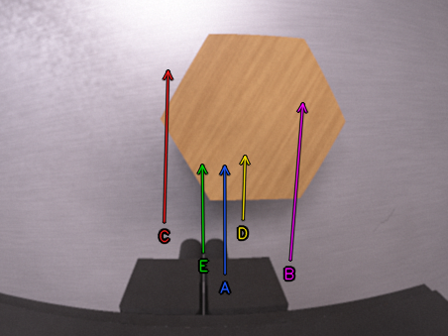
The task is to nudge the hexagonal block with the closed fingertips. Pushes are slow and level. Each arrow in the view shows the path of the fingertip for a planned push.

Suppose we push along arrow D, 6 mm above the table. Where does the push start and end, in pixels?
From [243, 219] to [245, 156]

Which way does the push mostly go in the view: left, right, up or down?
up

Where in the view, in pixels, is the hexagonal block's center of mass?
[251, 116]

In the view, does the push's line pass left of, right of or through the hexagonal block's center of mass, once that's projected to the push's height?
Through it

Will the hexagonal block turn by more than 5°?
No.
